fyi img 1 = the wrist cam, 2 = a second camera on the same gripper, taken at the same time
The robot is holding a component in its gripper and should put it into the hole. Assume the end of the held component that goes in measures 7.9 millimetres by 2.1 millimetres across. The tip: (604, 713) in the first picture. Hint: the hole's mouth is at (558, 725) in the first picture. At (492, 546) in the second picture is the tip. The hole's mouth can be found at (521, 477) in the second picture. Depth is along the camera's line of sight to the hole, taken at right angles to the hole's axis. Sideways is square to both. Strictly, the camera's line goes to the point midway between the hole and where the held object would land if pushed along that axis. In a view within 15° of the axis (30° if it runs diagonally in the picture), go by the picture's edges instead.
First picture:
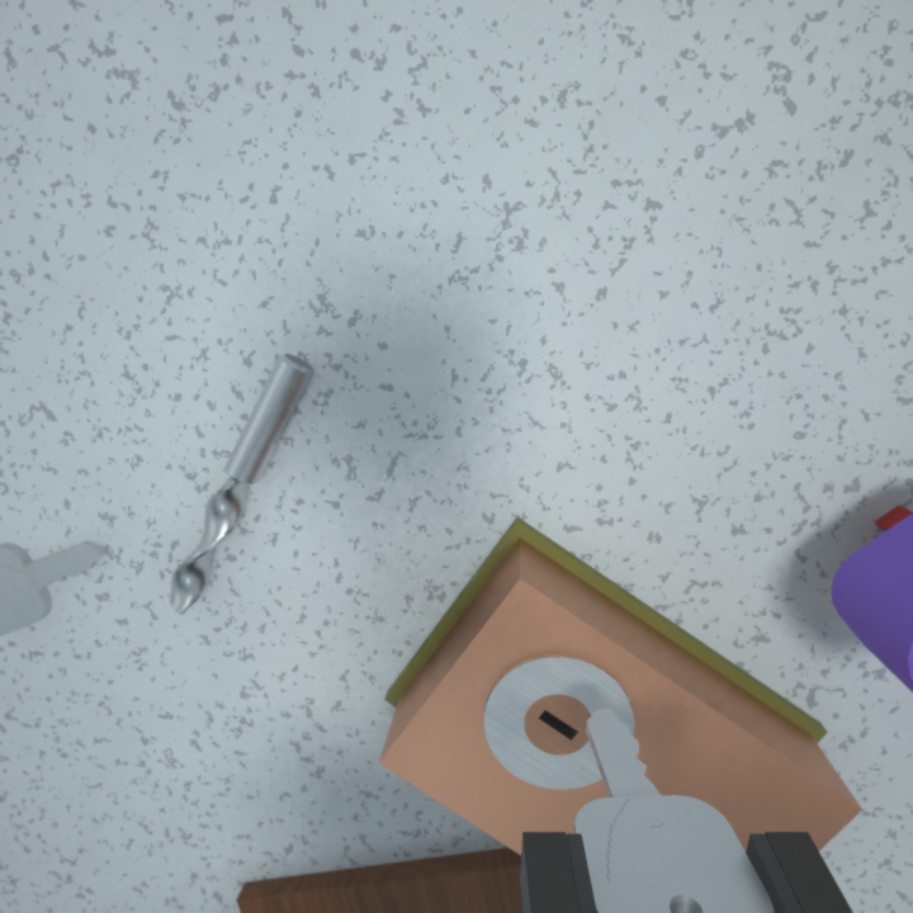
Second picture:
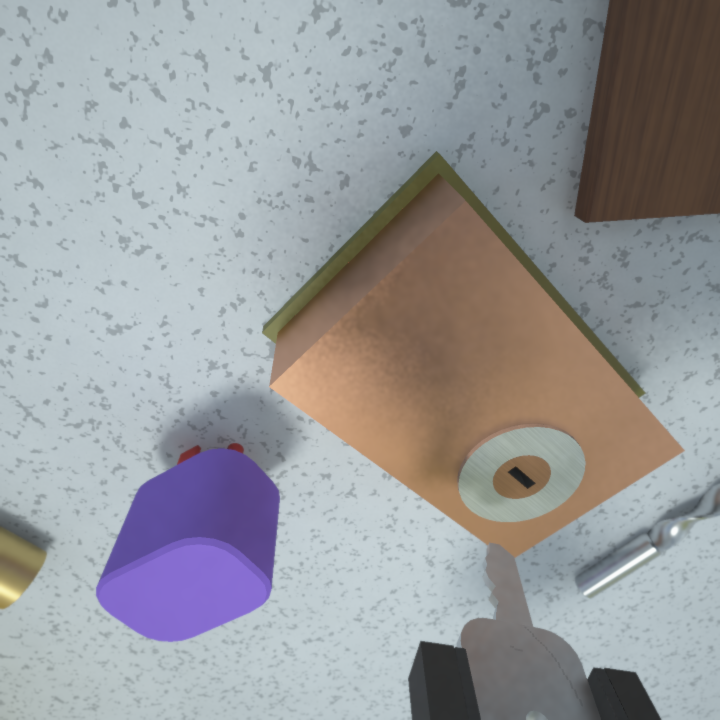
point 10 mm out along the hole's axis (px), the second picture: (536, 509)
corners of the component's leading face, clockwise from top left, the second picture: (489, 542), (499, 544), (496, 551), (486, 549)
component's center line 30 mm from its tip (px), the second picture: (523, 677)
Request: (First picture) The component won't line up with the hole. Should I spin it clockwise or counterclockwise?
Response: Spin it 34.0° clockwise.
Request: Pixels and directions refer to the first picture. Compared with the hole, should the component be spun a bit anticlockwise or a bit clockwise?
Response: clockwise
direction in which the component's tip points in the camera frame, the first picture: [-0.05, -0.29, 0.96]
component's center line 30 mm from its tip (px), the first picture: (661, 860)
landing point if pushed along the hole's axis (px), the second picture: (479, 507)
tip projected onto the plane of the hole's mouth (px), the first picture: (596, 678)
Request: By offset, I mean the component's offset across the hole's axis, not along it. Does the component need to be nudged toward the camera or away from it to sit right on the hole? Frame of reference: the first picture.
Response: Away from it
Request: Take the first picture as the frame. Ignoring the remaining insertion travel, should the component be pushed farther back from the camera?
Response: Yes.
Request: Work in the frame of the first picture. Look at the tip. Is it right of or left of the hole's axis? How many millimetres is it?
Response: right, 8.9 mm
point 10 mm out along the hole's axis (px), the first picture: (561, 757)
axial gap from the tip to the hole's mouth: 11.7 mm
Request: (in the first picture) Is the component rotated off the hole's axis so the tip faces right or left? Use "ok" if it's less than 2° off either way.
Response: left
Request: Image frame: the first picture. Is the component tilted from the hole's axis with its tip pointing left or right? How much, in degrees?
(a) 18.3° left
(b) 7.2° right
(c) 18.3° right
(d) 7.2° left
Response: d
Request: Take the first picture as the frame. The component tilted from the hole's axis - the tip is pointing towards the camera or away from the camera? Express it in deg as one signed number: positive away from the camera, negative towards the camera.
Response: -5.4
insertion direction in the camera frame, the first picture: [0.10, -0.22, 0.97]
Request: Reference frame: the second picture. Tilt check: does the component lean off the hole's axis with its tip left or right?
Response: right
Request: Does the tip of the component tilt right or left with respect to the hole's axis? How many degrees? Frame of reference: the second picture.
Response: right, 4.3°
